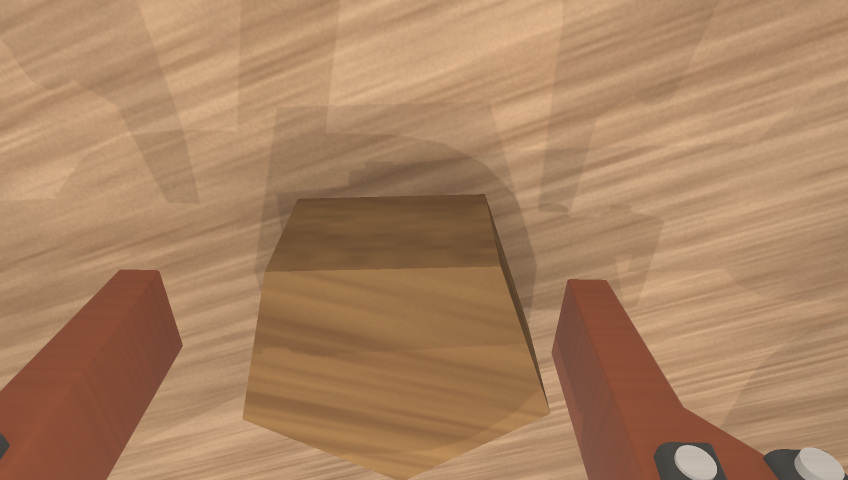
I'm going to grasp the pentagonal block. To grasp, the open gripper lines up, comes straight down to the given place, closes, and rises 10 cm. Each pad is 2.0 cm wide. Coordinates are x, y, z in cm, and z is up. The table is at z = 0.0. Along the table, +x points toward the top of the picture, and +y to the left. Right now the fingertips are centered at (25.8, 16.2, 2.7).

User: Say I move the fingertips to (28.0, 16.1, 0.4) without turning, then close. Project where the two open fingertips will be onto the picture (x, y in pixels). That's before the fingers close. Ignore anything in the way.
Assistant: (191, 159) and (552, 168)

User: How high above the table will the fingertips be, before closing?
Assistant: 0.4 cm

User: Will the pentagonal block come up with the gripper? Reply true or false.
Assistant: false

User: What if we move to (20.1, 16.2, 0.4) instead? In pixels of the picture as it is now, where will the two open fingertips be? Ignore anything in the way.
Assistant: (255, 409) and (514, 413)

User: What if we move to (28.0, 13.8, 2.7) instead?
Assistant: (274, 211) and (713, 221)

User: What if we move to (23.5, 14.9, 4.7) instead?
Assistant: (228, 472) and (635, 479)
